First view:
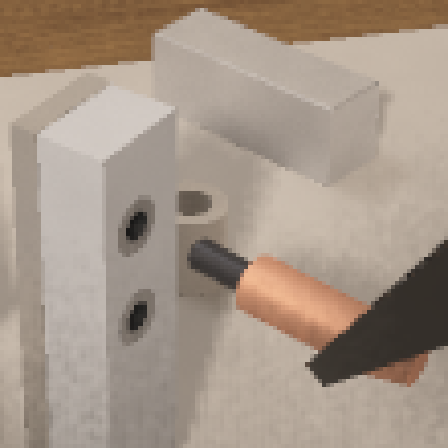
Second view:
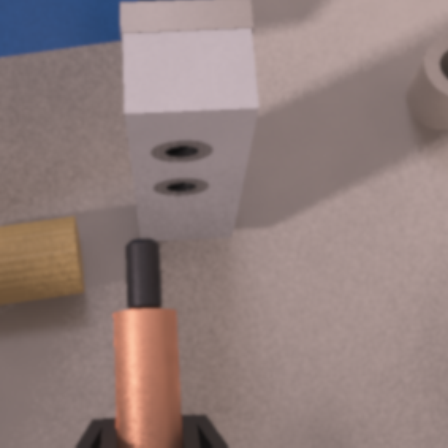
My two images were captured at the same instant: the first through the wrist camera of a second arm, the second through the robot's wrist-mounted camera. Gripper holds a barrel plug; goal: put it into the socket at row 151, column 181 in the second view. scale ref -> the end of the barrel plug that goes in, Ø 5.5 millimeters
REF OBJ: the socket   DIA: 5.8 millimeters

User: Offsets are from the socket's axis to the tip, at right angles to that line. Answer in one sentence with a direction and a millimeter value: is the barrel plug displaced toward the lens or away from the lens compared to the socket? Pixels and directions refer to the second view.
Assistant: It is displaced 6.3 mm toward the lens.

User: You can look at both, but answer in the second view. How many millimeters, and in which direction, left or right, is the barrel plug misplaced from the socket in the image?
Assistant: 7.1 mm, left

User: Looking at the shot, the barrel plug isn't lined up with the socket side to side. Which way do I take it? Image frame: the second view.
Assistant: Right

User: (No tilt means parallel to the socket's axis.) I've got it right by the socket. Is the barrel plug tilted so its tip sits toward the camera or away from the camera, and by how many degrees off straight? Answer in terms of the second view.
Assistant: Tip toward the camera, 5.5°

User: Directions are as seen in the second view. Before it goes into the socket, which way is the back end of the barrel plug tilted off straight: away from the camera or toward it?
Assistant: The back end is tilted 5.5° away from the camera.
